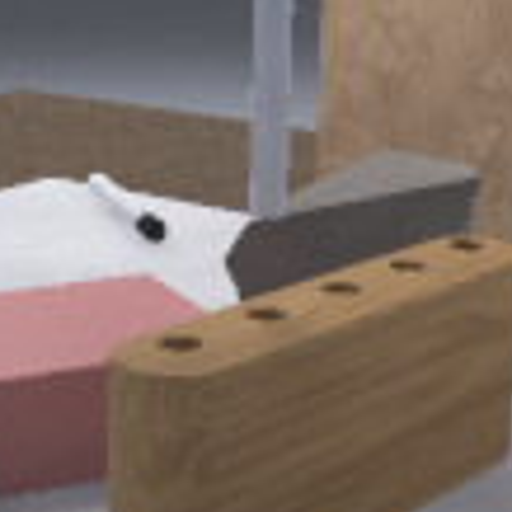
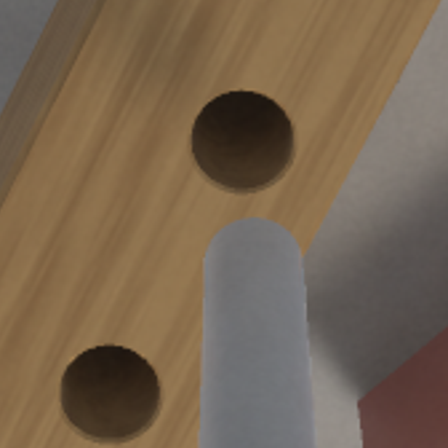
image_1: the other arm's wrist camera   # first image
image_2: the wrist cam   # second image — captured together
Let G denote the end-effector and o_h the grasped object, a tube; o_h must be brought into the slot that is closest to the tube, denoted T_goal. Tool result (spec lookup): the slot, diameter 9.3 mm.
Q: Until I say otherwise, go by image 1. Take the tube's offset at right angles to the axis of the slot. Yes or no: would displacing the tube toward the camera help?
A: Yes
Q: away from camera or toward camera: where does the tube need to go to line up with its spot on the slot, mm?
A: toward camera, 2.9 mm
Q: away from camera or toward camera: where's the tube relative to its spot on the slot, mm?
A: away from camera, 2.9 mm
